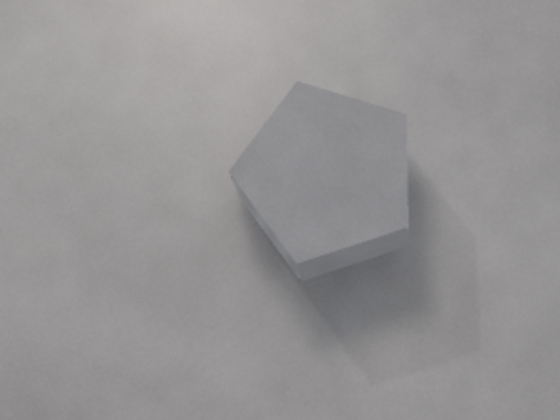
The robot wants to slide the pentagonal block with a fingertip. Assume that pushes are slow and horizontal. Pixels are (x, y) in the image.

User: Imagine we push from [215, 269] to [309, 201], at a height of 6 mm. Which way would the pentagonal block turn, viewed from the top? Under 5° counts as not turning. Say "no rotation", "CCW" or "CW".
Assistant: no rotation
